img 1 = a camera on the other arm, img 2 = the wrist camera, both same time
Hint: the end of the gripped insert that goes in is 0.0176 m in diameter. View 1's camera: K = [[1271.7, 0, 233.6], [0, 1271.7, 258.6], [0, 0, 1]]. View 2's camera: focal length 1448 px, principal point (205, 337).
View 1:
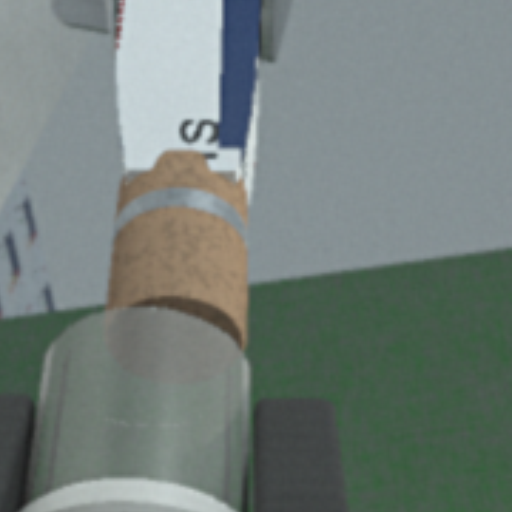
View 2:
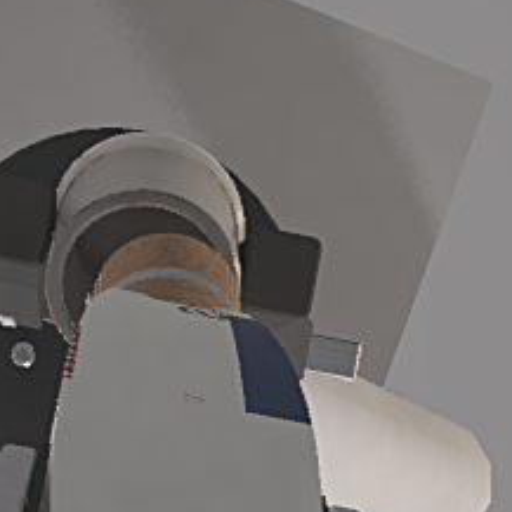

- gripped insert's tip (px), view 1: (174, 341)
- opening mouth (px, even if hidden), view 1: (147, 372)
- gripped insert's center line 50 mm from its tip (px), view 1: (189, 86)
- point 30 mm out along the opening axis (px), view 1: (160, 199)
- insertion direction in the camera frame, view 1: [-0.01, 0.72, -0.69]
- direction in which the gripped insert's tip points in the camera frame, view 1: [-0.01, 0.72, -0.69]
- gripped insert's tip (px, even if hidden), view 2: (166, 301)
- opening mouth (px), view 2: (142, 285)
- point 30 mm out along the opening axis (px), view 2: (135, 374)
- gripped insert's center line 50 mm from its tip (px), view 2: (161, 481)
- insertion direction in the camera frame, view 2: [-0.02, -0.34, 0.94]
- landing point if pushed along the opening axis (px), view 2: (166, 288)
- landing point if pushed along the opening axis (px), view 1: (172, 374)
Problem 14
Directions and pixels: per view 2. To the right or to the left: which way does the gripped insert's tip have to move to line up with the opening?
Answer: left
